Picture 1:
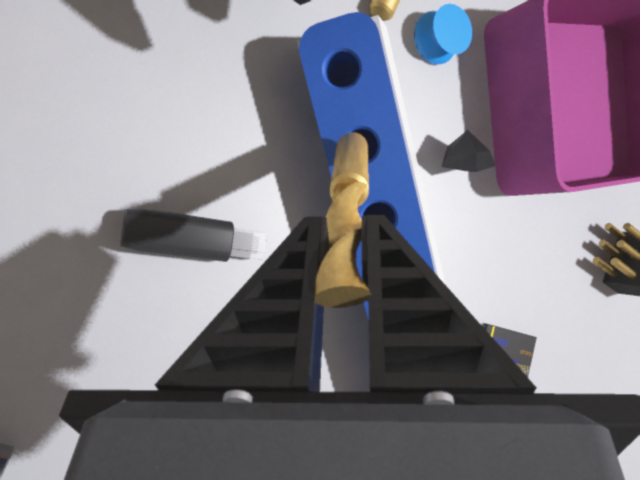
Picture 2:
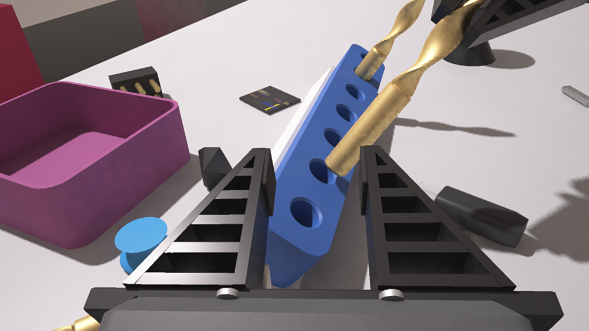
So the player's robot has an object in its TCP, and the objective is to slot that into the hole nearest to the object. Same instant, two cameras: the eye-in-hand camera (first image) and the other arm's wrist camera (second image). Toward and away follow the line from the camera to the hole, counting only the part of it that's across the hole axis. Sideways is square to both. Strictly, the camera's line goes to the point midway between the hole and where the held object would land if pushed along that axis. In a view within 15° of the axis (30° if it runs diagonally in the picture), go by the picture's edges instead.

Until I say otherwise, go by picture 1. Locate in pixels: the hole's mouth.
(360, 145)

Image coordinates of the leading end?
(352, 146)

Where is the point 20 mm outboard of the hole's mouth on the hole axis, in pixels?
(359, 145)

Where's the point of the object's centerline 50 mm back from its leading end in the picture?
(349, 194)

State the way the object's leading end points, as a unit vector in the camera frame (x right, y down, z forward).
[0.07, -0.47, 0.88]

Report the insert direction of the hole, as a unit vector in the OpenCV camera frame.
[0.11, -0.19, 0.98]

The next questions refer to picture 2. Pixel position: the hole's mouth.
(323, 171)

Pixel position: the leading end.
(333, 169)

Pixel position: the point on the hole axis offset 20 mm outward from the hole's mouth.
(346, 144)

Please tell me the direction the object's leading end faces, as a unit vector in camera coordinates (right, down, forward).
[-0.58, 0.73, 0.36]

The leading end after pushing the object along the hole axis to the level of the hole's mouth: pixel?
(328, 175)

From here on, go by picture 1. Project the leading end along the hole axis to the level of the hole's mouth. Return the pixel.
(352, 146)

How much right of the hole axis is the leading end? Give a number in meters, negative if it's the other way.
-0.0033

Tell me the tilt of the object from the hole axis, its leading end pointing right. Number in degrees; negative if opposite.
-2

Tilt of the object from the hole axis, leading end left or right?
left

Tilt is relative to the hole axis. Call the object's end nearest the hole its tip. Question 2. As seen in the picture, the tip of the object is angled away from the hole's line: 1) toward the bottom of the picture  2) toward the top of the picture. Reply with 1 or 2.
2

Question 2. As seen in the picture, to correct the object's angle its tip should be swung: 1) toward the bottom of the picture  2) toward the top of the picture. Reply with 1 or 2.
1
